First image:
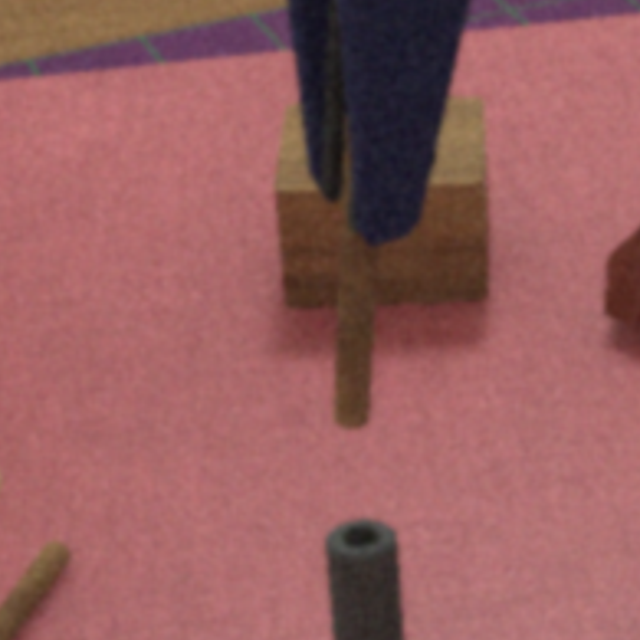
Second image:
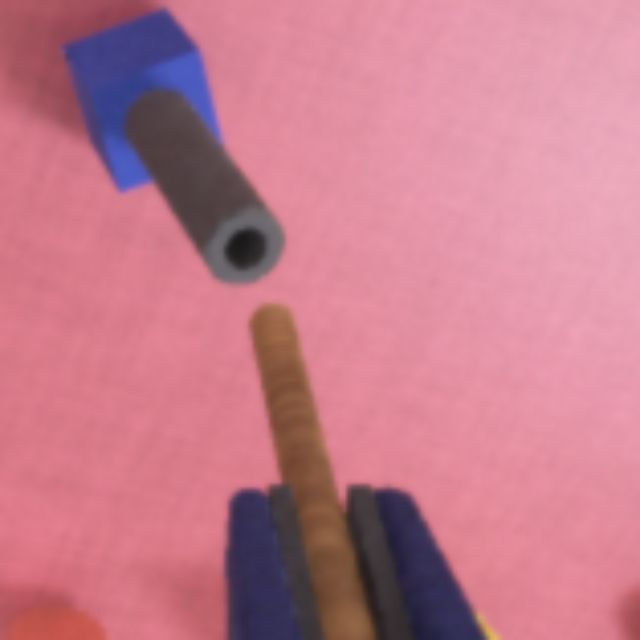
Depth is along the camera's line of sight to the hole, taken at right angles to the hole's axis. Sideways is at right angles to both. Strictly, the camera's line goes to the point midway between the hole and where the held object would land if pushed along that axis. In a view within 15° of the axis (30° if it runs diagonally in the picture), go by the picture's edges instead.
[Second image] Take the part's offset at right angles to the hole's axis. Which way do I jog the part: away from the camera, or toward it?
away
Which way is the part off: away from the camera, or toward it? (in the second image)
toward
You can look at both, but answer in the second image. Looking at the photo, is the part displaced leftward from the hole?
Yes
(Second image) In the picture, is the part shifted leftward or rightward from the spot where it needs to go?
It's shifted leftward.
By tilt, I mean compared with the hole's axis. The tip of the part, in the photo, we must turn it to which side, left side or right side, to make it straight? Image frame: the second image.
left
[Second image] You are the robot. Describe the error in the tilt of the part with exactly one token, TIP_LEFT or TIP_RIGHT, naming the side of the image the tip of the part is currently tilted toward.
TIP_RIGHT
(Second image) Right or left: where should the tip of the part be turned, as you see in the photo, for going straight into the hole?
left
